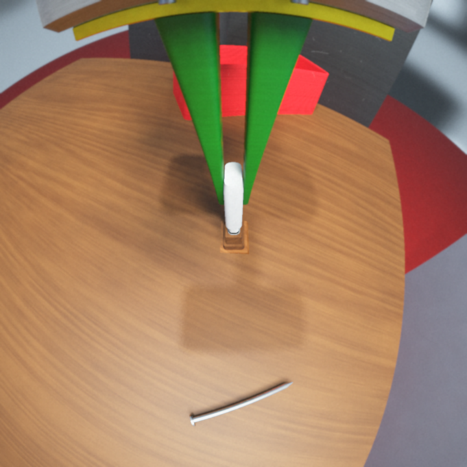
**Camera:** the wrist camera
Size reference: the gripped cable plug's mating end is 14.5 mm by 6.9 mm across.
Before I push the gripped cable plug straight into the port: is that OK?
Yes. It's lined up and straight, so push it straight in.

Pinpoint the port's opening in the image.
[233, 225]

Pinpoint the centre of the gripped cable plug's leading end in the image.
[233, 223]

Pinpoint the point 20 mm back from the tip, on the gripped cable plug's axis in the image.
[233, 206]

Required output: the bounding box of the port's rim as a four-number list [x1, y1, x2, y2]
[228, 216, 239, 234]

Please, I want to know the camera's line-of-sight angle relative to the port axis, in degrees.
32.5

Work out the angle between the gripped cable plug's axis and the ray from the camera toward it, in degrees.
32.9

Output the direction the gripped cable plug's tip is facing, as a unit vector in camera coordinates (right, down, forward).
[0.00, 0.51, 0.86]

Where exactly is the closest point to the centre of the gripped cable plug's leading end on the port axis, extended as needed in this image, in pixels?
[233, 224]

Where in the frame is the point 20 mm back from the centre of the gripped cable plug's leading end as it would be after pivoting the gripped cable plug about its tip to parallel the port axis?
[233, 206]

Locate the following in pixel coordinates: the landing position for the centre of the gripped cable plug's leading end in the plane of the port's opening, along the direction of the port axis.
[233, 224]
